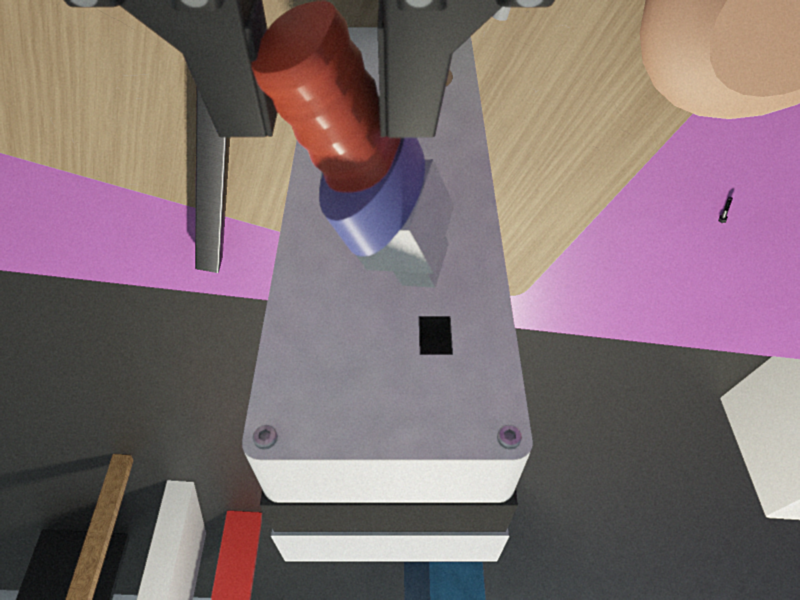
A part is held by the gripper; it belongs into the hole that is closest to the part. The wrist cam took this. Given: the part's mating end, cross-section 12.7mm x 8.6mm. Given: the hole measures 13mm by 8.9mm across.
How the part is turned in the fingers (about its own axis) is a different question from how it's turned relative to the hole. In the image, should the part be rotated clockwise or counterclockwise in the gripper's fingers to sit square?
counterclockwise
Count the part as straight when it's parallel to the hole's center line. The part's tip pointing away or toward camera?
away
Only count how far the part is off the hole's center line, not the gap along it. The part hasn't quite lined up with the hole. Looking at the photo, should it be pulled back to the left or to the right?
It should be pulled back to the right.
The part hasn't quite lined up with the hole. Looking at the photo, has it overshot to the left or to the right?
It has overshot to the left.
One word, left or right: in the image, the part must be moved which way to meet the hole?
right
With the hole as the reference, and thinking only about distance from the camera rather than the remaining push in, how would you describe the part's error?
Further from the camera than the target
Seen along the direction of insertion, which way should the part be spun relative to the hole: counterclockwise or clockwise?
It should be spun counterclockwise.
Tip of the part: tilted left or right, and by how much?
Right by 20.2°
